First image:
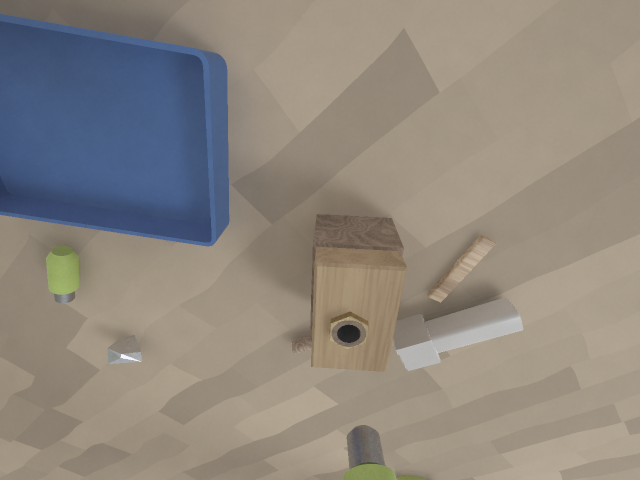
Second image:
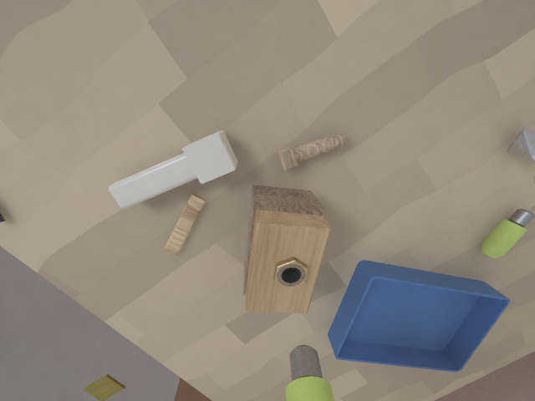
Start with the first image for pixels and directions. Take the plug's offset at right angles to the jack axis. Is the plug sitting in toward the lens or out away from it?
out
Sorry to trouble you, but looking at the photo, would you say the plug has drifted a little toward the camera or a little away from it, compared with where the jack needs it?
away
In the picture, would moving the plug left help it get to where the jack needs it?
Yes
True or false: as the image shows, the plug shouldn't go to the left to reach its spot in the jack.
False
